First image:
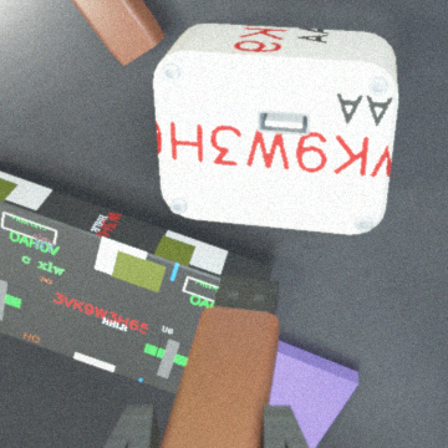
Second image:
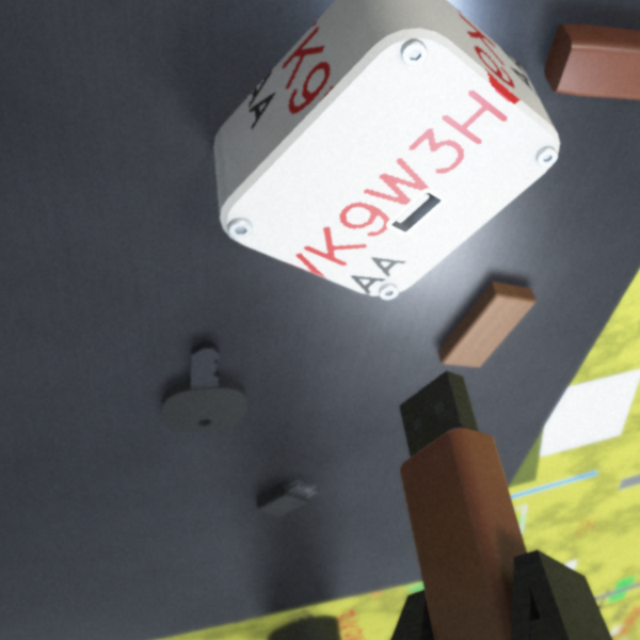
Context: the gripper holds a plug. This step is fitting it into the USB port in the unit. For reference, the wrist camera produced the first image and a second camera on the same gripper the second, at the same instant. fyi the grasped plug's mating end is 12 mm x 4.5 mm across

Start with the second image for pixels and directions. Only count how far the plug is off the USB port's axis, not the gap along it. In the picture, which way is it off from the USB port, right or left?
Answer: left
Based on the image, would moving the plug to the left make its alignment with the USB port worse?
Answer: Yes
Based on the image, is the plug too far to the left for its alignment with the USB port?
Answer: Yes
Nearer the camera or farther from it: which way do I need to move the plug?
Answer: Farther from it.
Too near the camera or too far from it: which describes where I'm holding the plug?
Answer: Too near the camera.
